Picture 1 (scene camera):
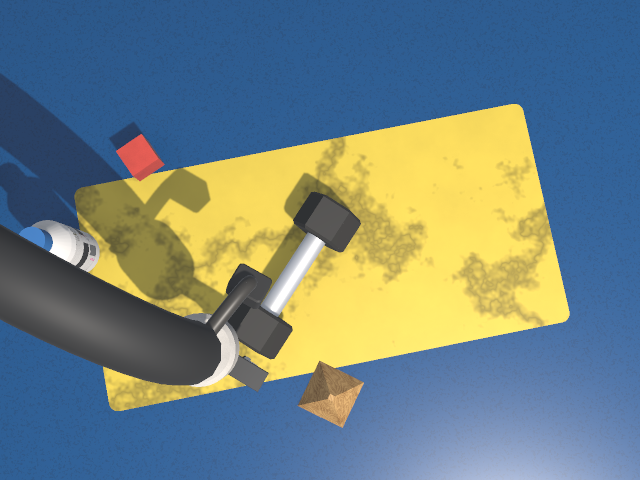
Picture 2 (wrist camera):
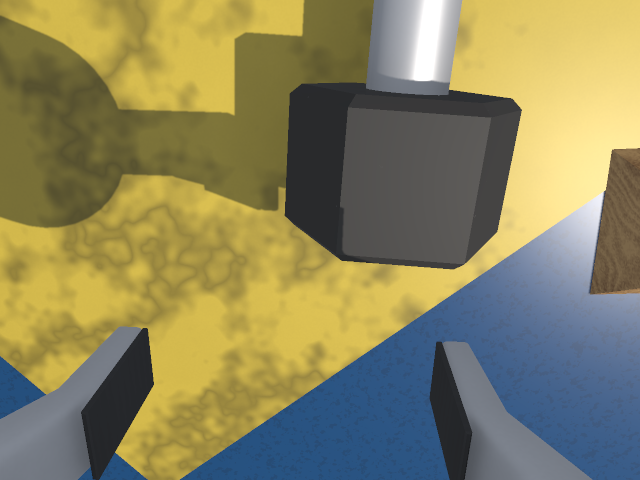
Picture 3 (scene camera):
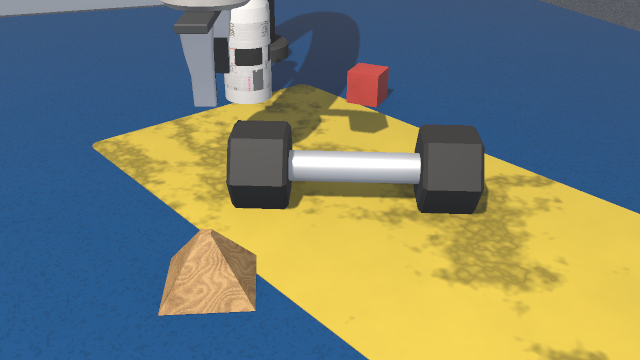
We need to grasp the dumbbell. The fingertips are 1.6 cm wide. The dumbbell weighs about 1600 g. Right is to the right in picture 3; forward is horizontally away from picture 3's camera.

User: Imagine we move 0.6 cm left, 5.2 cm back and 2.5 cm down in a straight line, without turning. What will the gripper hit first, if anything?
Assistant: Nothing
